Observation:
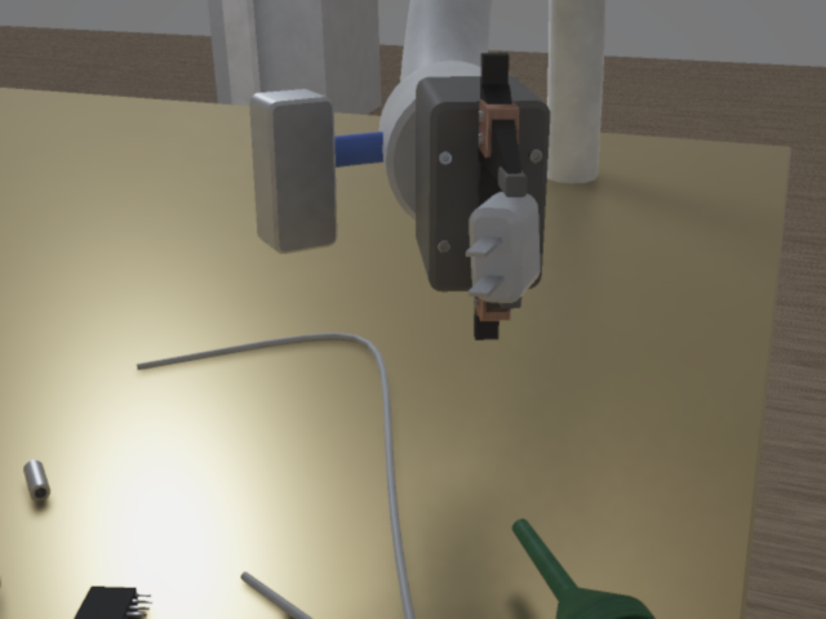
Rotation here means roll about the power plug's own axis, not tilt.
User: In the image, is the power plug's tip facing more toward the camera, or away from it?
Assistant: toward
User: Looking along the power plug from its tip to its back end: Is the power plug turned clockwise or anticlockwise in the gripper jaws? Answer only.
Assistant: anticlockwise
